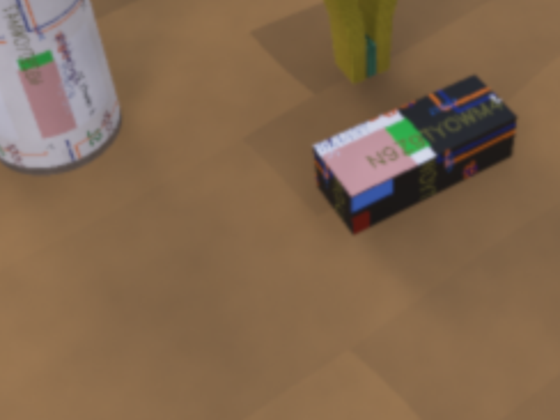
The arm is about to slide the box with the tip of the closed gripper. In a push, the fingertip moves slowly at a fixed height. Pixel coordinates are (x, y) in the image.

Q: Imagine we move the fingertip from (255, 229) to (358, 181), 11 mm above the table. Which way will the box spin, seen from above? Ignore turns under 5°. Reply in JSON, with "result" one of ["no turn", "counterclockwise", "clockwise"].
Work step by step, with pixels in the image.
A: In the image, it goes mostly right.
The center of mass is at (417, 151).
The push's line passes through the center of mass.
Pushing right, through the center of mass, slides it with almost no turn.
Answer: {"result": "no turn"}
